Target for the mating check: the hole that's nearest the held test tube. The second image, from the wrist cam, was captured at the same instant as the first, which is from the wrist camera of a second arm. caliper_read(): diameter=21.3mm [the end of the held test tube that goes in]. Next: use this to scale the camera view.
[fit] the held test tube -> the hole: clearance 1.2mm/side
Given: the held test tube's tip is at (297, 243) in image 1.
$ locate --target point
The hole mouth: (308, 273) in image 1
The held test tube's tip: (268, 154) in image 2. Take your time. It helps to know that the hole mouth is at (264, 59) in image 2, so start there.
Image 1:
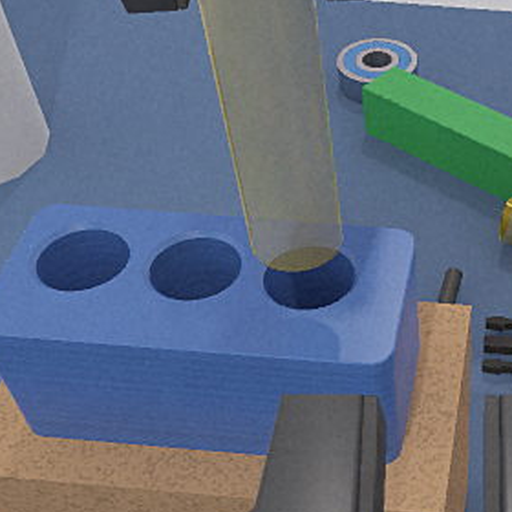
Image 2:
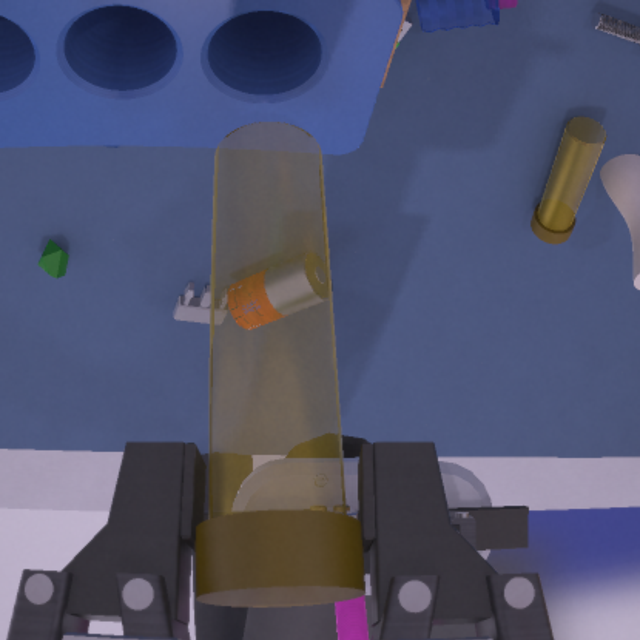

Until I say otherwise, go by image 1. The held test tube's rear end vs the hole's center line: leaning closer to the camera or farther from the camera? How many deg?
0°

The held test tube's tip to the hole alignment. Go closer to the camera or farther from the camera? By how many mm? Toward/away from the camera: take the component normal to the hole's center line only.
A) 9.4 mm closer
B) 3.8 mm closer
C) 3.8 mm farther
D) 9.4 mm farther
D

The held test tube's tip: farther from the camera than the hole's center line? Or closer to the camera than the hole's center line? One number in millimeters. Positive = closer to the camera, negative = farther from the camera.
9.4

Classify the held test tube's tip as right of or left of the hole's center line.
left

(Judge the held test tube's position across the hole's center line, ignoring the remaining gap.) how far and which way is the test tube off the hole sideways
1.5 mm left
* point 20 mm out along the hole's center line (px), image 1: (299, 212)
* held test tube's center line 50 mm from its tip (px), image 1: (266, 52)
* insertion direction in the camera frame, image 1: [-0.02, 0.65, 0.76]
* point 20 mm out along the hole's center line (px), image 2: (265, 126)
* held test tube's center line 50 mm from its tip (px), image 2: (273, 383)
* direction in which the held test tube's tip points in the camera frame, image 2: [-0.05, -0.93, 0.36]
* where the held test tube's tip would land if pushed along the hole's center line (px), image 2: (267, 91)
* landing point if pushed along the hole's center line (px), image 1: (307, 299)

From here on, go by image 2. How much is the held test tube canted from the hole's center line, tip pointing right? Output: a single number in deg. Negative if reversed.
0
